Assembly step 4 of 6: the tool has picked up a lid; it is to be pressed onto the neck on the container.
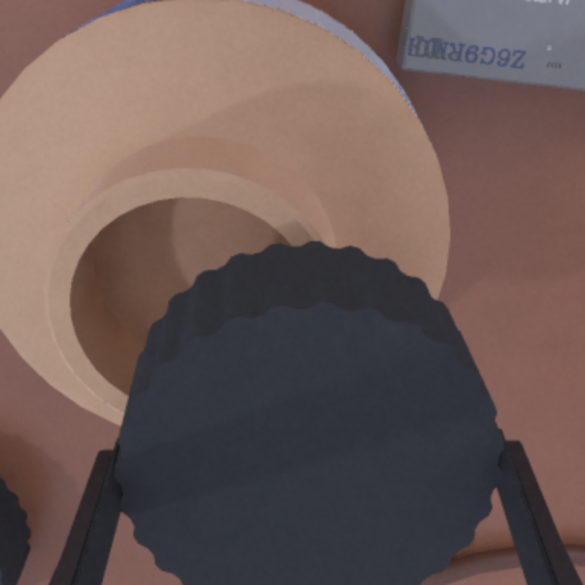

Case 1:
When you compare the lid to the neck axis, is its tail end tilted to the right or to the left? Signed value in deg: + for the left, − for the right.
-3

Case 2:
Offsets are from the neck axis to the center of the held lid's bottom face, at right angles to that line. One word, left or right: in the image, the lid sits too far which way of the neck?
right

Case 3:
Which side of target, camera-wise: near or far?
Far.

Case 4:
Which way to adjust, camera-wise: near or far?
Near.
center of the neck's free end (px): [193, 312]
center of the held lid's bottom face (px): [303, 394]
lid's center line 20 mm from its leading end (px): [310, 467]
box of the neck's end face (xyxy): [48, 177, 336, 431]
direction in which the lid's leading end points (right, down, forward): [-0.06, -0.37, 0.93]
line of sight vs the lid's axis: 34 degrees
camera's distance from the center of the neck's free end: 14.8 cm
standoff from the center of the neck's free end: 4.5 mm
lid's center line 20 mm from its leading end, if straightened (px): [304, 467]
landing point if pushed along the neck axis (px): [303, 380]
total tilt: 3 degrees
